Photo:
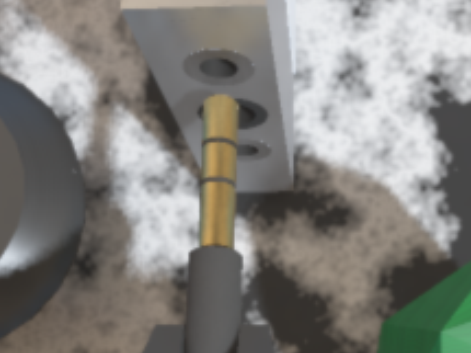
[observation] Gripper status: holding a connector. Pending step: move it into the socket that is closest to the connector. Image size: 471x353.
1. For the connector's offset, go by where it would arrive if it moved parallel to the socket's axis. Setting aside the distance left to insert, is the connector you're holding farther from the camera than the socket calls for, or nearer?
Farther

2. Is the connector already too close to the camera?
No

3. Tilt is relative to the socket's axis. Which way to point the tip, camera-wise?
Toward the camera.

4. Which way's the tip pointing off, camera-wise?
Away from the camera.

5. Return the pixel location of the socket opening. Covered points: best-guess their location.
[218, 68]

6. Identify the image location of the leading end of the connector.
[221, 101]

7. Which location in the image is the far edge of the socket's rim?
[218, 77]

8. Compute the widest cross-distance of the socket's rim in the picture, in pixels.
39

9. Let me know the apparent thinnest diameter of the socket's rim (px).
20

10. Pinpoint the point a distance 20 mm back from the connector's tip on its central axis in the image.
[217, 203]

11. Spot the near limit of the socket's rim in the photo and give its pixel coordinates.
[218, 57]

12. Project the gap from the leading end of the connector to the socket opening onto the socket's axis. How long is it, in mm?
5 mm

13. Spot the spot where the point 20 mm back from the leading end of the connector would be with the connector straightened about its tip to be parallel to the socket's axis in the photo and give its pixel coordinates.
[220, 208]

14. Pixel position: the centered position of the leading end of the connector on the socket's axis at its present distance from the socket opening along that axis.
[218, 93]

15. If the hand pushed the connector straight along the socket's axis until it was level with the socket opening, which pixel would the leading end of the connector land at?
[221, 76]
